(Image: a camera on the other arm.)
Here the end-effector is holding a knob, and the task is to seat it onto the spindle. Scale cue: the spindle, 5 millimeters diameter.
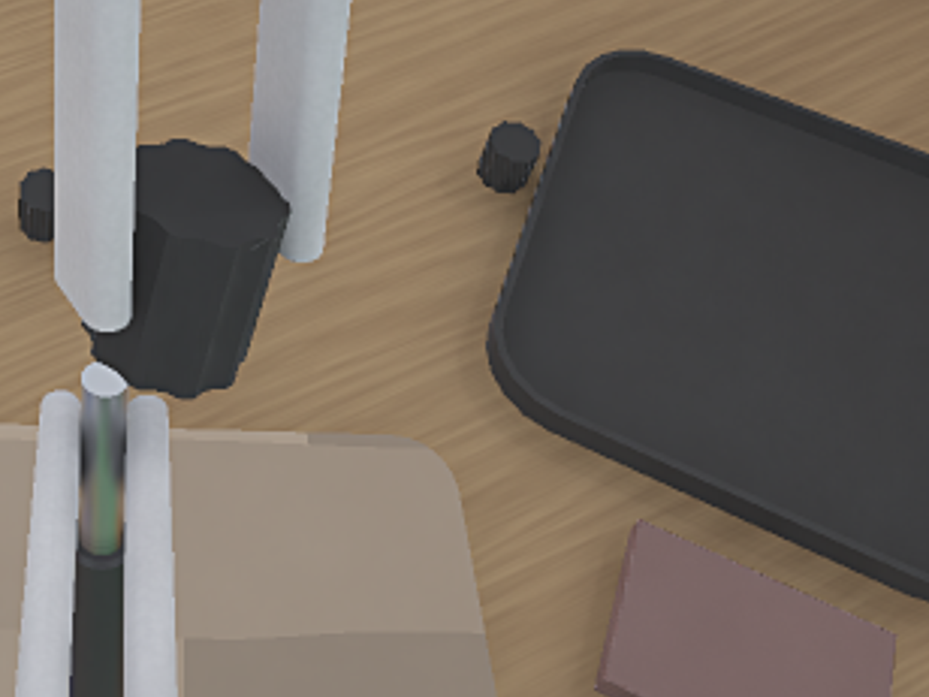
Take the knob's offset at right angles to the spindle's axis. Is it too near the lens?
Yes
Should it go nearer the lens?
No
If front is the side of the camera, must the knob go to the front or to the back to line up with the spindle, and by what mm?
To the back, 3.0 mm.
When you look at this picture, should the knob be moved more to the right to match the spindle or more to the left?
left
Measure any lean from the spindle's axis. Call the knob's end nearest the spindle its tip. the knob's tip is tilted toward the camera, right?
yes
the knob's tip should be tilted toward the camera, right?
no
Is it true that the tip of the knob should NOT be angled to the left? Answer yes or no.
yes
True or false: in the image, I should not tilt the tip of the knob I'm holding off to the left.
True
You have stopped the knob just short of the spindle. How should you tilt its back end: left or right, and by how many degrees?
Left, 9.6°
